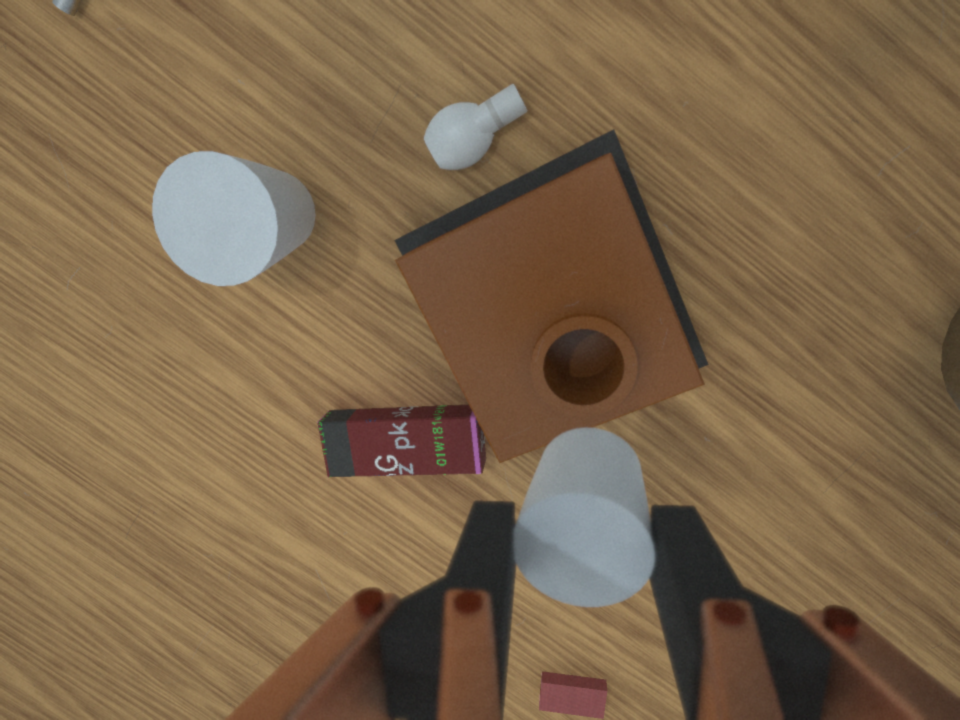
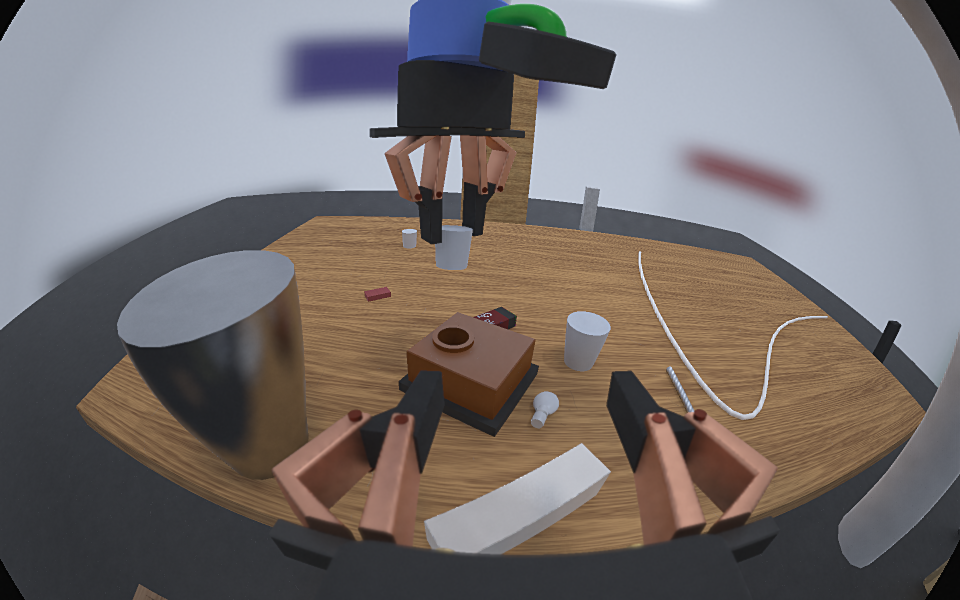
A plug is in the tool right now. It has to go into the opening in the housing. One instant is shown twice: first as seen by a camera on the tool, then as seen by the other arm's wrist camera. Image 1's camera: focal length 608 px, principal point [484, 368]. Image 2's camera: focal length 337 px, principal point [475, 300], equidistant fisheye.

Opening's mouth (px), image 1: [583, 367]
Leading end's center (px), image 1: [589, 471]
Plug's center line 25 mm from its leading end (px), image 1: [582, 539]
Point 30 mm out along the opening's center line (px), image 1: [587, 401]
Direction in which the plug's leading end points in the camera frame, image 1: [0.21, -0.40, 0.89]
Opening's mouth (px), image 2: [453, 336]
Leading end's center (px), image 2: [451, 265]
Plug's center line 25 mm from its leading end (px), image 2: [453, 233]
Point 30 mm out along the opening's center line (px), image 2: [454, 304]
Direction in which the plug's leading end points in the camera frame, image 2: [-0.08, 0.93, 0.35]
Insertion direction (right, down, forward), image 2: [-0.06, 0.88, 0.47]
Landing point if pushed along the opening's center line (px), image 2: [449, 332]
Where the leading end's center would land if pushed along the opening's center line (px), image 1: [581, 385]
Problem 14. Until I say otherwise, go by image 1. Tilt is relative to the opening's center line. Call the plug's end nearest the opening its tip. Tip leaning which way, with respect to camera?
Toward the camera.
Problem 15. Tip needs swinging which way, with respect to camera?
Away from the camera.
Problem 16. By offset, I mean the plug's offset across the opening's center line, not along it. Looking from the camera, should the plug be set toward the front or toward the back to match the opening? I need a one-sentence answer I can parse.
It should be set toward the front.
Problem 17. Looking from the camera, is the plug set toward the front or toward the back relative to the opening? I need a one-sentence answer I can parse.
It is set toward the back.
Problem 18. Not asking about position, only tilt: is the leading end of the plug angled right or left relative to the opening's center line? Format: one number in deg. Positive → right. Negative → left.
6.2
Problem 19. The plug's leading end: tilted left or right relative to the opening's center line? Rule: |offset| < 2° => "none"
Right
